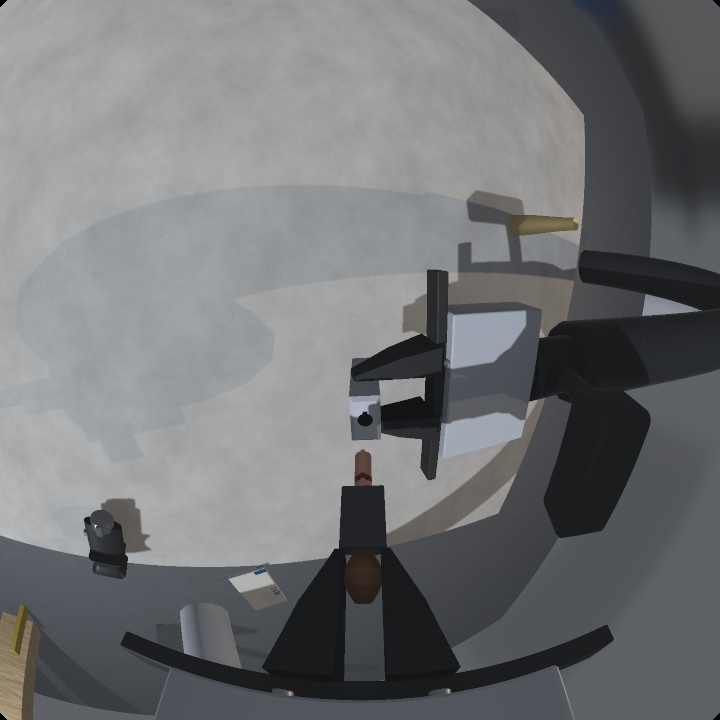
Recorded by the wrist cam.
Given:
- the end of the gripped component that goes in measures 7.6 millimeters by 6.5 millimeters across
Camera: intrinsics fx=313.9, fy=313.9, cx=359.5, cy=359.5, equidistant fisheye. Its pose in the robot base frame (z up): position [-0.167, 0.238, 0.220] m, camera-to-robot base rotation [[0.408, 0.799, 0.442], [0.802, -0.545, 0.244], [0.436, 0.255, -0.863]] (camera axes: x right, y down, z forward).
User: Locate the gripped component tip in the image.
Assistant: (363, 455)

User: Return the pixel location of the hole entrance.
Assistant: (365, 420)

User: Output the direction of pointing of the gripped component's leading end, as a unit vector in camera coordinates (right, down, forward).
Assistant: [0.00, -0.60, 0.80]

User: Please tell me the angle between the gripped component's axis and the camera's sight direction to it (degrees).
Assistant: 54

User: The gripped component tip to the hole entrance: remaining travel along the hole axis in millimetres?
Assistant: 26 mm

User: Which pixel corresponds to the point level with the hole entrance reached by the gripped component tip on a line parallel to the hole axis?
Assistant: (363, 422)

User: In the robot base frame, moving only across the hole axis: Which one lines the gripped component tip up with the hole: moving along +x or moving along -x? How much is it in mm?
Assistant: 1 mm -x

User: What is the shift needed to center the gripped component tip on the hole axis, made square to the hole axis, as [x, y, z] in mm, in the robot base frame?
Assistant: [-0.7, 1.3, 0.5]

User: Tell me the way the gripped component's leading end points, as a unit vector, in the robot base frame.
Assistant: [-0.12, 0.52, -0.84]

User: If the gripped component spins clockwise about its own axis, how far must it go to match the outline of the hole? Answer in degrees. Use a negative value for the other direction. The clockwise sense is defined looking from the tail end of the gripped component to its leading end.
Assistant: 0

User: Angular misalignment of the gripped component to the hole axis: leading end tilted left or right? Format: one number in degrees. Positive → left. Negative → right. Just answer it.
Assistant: 0

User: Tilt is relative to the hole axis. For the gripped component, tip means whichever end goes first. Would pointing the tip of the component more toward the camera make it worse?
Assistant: Yes

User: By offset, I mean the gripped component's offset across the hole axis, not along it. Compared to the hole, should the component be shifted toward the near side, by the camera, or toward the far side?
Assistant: Toward the near side, 1 mm.
